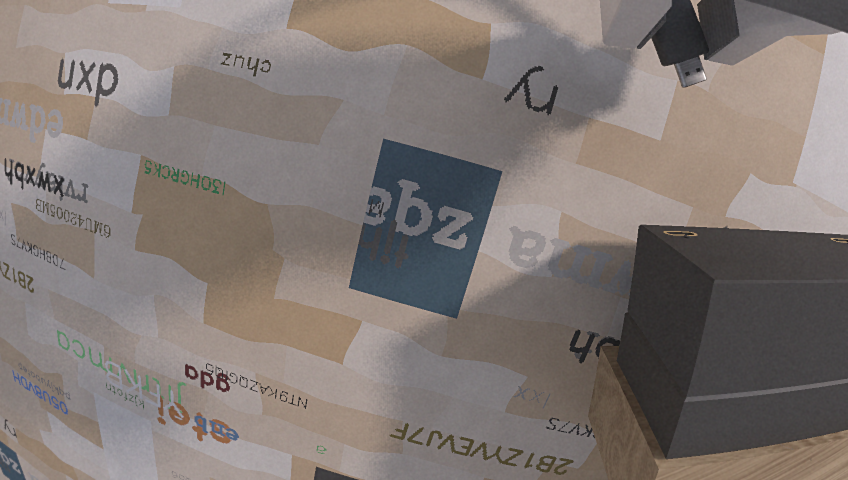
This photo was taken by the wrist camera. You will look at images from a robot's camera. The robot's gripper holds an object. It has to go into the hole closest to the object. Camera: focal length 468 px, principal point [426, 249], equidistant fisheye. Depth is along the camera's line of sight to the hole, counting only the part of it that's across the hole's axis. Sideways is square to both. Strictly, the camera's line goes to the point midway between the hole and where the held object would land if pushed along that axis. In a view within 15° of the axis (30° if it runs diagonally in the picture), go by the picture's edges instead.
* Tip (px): [694, 83]
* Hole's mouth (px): [680, 233]
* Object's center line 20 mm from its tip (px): [668, 13]
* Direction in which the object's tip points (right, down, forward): [0.40, 0.88, 0.24]
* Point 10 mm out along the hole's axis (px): [684, 198]
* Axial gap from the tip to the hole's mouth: 41.8 mm
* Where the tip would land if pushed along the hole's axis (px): [683, 234]
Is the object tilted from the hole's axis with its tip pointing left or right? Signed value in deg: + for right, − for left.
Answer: 21
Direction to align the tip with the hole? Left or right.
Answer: Left
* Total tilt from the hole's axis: 23 degrees
